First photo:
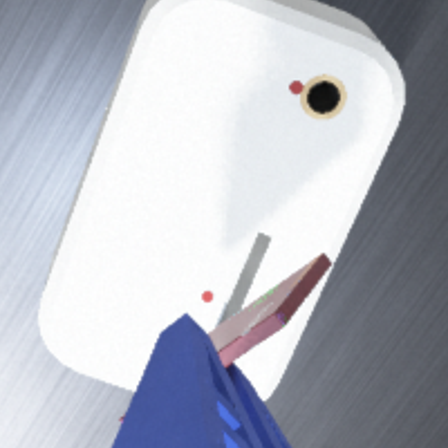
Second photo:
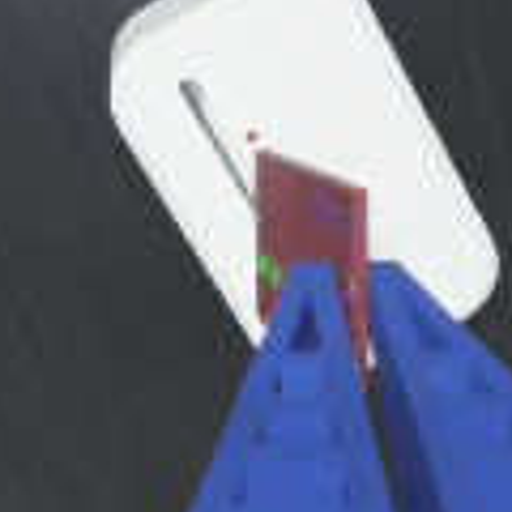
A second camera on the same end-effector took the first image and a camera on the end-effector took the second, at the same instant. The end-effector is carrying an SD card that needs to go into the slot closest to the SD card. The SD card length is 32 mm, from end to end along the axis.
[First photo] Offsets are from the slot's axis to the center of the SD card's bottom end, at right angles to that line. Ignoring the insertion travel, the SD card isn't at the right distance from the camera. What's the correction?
Move it farther from the camera.
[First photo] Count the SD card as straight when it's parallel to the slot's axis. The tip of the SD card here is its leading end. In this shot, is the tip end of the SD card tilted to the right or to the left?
It's tilted to the right.
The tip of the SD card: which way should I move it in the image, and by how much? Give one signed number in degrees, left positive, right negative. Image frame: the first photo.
15.2°
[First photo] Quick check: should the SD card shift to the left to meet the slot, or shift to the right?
It should shift to the left.
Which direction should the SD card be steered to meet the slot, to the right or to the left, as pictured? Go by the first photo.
It should be steered to the left.
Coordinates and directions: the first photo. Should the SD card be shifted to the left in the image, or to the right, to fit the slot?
It should be shifted to the left.
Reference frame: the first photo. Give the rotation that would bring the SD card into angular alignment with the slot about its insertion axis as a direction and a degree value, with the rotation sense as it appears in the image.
anticlockwise 29.5 deg
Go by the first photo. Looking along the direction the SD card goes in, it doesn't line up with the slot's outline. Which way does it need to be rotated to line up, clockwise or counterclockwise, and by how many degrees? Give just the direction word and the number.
counterclockwise 29.5
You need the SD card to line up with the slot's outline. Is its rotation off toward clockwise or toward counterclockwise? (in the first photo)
It's off toward clockwise.
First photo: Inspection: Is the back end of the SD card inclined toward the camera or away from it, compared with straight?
The back end is inclined 8.8° toward the camera.
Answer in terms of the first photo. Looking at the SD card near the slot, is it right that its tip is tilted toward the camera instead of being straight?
No
